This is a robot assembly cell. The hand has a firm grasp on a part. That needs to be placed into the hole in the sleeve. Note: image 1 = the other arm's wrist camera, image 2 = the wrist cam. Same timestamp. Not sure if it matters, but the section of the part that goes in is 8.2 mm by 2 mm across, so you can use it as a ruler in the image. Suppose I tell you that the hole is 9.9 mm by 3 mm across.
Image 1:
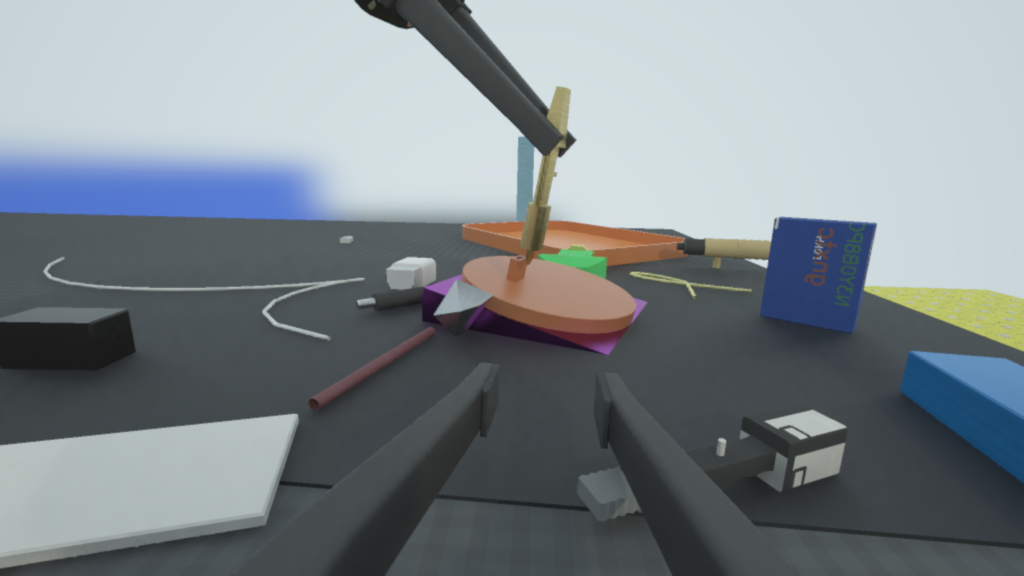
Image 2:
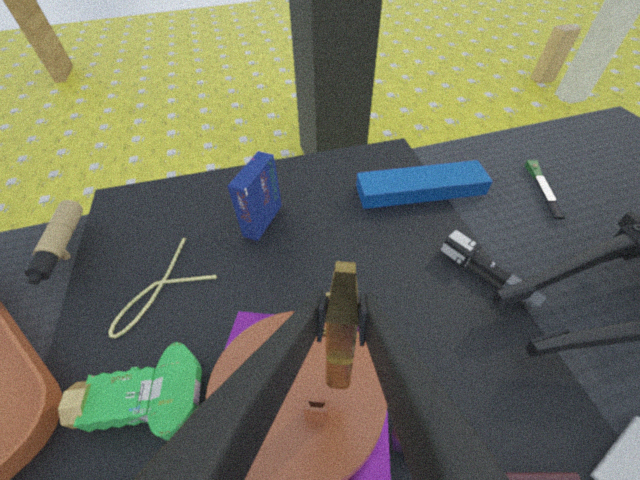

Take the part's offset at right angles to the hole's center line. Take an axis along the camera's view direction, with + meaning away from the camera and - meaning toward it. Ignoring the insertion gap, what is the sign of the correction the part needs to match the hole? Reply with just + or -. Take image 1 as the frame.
+
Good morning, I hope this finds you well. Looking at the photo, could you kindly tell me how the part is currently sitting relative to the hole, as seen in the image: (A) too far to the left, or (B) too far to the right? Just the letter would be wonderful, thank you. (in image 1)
B
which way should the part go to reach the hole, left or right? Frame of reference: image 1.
left
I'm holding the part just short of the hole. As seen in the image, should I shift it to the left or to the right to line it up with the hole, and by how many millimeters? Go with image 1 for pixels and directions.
To the left, 5.5 mm
